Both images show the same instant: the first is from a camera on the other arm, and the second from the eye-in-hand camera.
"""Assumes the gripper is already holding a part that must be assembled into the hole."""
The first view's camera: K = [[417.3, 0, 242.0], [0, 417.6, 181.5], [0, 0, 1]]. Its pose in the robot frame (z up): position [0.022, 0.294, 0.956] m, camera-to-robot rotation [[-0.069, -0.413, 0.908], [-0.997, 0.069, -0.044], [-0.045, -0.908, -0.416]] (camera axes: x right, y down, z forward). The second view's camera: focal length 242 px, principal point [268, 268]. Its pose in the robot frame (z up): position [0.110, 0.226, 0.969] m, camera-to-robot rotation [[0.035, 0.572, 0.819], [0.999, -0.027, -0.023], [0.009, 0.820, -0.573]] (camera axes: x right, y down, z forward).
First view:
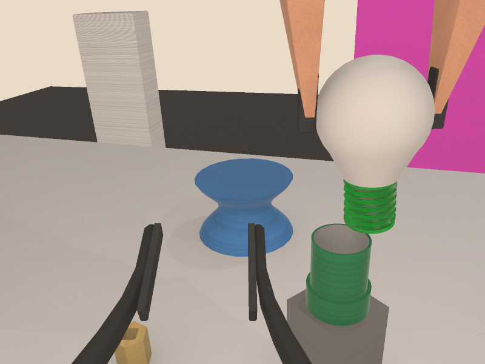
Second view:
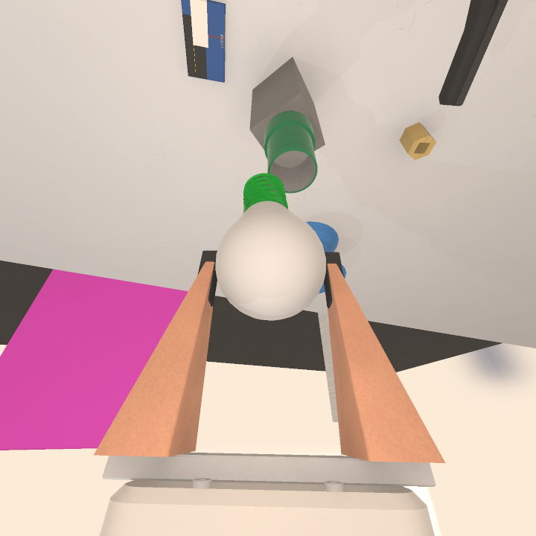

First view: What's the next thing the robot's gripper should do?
Tilt the part's back end 3.0° to the right, pivoting on its leading end. Move the part 12.9 mm to the left and 15.3 mm nearer to the camera. Then guide it straight in.
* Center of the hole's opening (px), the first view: [341, 238]
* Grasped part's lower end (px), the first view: [368, 221]
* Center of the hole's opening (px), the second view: [292, 172]
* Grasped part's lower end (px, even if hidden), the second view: [263, 190]
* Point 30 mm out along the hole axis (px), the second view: [296, 207]
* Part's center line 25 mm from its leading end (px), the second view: [266, 218]
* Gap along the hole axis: 2.5 mm
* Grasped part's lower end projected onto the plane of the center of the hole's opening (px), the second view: [263, 188]
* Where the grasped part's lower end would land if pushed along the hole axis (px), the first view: [368, 225]

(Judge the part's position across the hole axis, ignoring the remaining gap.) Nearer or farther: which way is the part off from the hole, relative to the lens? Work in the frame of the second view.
Farther

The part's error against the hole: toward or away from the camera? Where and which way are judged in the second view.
Away

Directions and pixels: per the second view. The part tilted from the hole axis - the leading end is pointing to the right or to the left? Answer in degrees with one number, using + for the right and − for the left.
-3.4

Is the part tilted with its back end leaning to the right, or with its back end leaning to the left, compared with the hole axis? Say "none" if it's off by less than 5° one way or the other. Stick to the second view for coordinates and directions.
none
